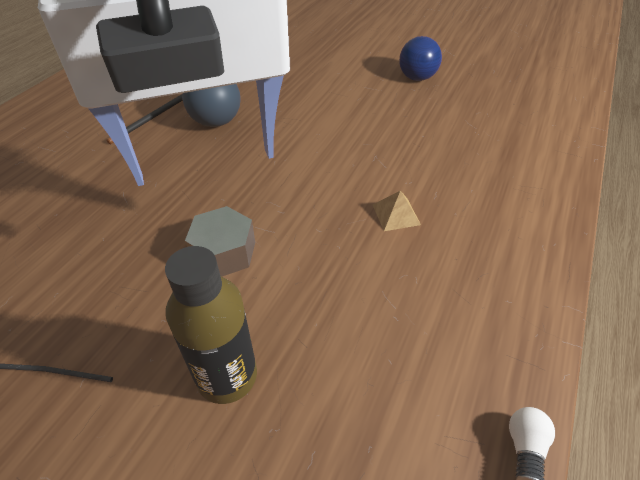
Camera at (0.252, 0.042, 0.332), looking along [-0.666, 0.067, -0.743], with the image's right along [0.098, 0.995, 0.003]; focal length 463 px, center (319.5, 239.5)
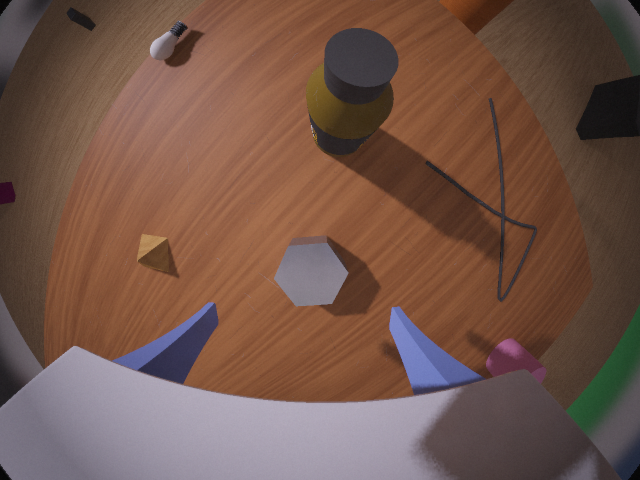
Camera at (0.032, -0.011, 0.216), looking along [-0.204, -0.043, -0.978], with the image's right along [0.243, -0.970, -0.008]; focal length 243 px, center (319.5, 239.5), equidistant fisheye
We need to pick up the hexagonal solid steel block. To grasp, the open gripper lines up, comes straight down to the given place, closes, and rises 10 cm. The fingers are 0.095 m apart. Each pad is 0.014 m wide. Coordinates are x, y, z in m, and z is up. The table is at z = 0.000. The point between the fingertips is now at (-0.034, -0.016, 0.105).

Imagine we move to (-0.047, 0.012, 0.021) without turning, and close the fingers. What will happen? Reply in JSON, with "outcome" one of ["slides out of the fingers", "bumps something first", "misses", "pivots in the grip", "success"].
{"outcome": "bumps something first"}

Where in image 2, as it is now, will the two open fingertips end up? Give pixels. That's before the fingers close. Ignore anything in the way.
(222, 272) and (328, 275)

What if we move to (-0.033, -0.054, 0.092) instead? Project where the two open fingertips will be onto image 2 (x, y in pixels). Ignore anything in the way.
(285, 317) and (437, 313)

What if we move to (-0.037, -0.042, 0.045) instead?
(277, 287) and (398, 287)
